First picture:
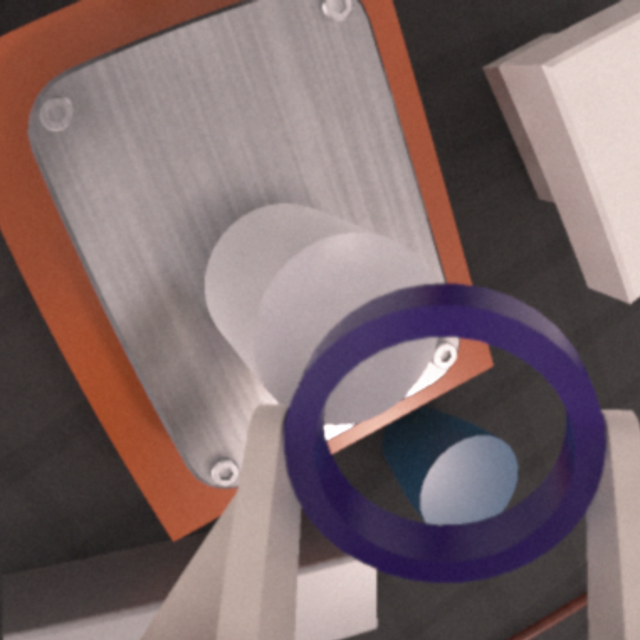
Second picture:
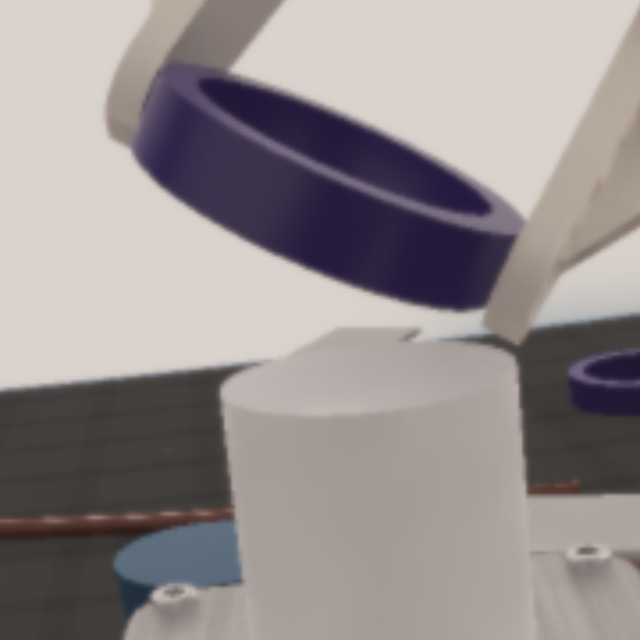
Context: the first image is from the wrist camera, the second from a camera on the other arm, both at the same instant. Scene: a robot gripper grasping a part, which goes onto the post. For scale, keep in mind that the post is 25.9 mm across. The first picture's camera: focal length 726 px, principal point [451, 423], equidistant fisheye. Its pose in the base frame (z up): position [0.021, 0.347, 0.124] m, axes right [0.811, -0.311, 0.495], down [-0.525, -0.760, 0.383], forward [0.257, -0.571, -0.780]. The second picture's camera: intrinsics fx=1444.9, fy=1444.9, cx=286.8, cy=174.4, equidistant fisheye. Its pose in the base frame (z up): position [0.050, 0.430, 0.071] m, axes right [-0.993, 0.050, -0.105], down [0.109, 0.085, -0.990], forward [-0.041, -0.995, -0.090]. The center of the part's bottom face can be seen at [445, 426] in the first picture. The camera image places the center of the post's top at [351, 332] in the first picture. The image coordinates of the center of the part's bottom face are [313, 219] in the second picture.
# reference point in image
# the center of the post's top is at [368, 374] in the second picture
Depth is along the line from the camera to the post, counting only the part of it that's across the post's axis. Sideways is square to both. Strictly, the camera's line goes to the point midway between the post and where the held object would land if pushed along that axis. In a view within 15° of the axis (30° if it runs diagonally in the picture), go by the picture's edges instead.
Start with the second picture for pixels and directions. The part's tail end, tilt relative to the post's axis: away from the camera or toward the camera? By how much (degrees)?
7 degrees toward
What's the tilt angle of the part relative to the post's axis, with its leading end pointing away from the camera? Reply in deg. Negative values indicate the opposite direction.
7
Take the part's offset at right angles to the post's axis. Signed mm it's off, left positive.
3.5 mm
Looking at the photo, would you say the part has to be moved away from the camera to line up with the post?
No
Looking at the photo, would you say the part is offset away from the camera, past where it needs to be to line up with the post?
Yes
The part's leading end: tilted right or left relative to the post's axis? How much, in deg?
29 degrees left
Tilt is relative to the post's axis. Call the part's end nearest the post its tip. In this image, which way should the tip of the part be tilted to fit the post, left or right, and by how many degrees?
Right, 29 degrees
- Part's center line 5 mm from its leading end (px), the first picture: [444, 447]
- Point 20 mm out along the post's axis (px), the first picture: [424, 386]
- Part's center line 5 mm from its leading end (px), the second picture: [334, 171]
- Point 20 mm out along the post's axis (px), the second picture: [345, 145]
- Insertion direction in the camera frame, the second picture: [0.10, 0.99, 0.09]
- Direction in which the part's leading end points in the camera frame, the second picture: [-0.39, 0.90, 0.19]
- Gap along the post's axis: 12.6 mm
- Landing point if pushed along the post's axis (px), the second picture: [326, 351]
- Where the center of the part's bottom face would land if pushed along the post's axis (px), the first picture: [399, 390]
